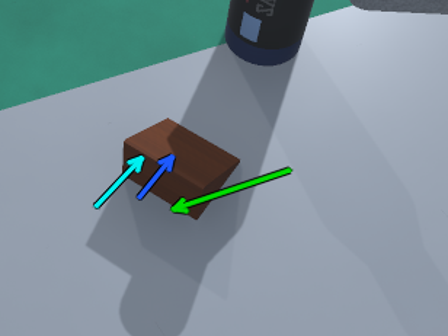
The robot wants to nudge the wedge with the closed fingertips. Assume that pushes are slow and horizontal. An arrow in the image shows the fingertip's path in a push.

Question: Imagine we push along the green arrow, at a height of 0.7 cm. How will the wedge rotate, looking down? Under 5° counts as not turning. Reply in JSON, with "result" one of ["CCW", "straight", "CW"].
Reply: {"result": "CW"}
